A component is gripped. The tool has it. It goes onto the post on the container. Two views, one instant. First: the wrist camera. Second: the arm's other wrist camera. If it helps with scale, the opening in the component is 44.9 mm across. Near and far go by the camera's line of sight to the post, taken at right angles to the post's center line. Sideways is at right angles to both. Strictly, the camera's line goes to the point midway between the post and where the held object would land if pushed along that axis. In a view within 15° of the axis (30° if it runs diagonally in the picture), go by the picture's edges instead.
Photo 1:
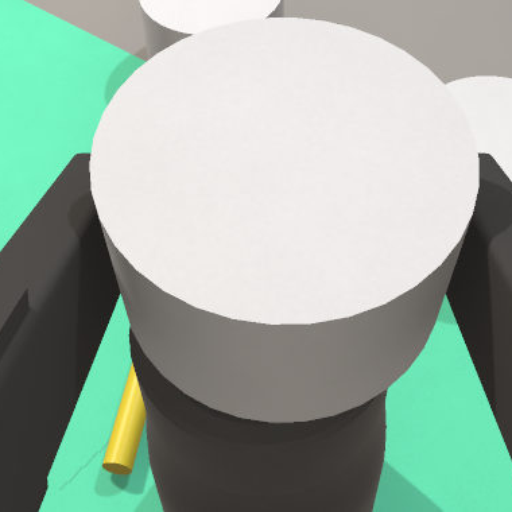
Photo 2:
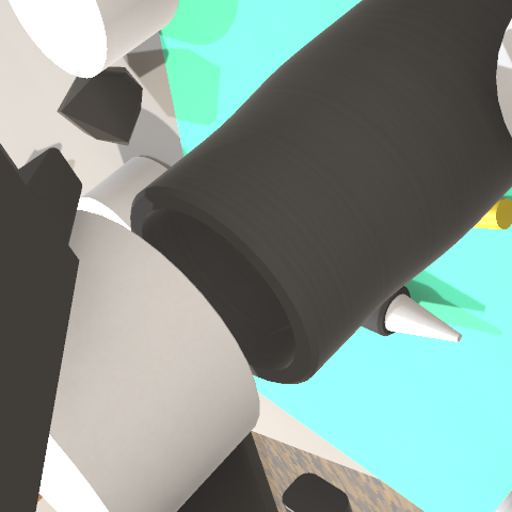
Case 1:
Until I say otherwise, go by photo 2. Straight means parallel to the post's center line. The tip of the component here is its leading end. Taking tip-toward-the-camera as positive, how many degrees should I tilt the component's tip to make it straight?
4 degrees
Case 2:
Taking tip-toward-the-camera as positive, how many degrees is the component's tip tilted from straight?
-4 degrees
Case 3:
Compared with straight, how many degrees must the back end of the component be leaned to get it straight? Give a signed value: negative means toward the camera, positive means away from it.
+4°
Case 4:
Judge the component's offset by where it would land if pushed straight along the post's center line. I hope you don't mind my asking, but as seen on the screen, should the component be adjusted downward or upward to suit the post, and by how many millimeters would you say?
Downward, 3.3 mm
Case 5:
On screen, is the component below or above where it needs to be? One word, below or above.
above
